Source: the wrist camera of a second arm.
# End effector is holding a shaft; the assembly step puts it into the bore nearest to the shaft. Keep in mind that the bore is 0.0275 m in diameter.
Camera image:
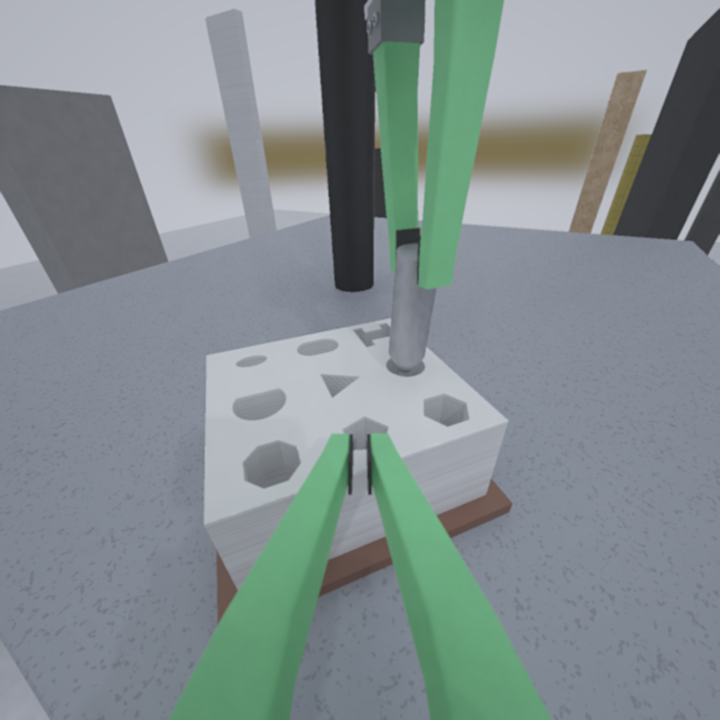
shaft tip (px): x=404, y=368
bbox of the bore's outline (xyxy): [385, 354, 425, 376]
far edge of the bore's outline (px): x=406, y=354
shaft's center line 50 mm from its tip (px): x=412, y=304
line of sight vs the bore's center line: 56.0°
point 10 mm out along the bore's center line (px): x=406, y=353
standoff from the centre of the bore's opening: 0.6 mm
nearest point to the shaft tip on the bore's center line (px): x=405, y=364
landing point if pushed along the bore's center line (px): x=404, y=369
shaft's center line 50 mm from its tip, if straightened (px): x=408, y=300

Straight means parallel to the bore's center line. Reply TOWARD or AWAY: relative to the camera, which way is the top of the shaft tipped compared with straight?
TOWARD

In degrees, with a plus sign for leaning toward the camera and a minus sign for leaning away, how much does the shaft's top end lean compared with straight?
+5.6°

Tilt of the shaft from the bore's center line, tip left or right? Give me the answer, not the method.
left

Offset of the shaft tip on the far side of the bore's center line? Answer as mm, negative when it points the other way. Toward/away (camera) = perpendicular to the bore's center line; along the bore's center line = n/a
-5.5

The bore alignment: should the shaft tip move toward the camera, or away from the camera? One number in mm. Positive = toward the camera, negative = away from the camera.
-5.5
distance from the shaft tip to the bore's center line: 5.5 mm
